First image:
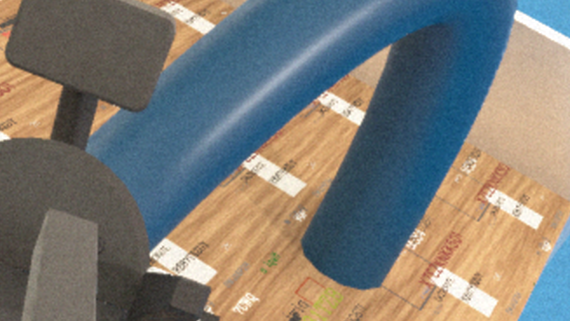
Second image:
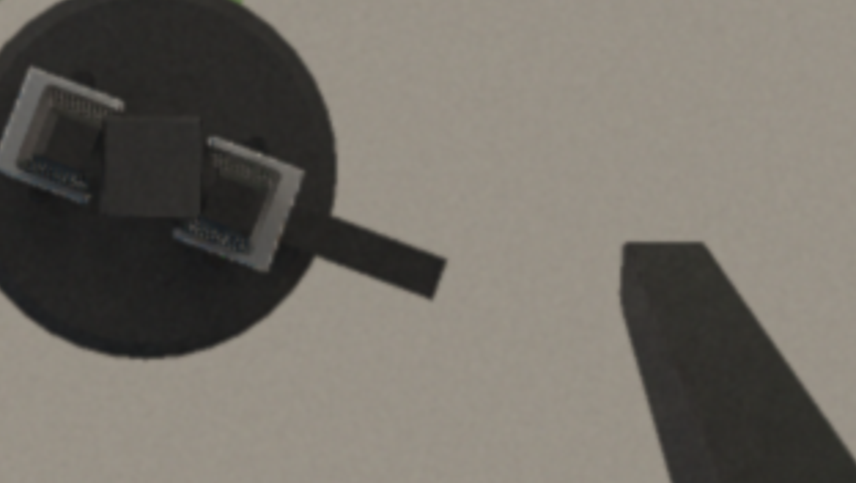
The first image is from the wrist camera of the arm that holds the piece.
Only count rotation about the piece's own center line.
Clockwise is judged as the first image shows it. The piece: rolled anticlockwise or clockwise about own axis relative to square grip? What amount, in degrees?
19.9 degrees clockwise

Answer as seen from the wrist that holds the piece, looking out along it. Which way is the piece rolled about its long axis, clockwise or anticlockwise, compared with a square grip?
Clockwise
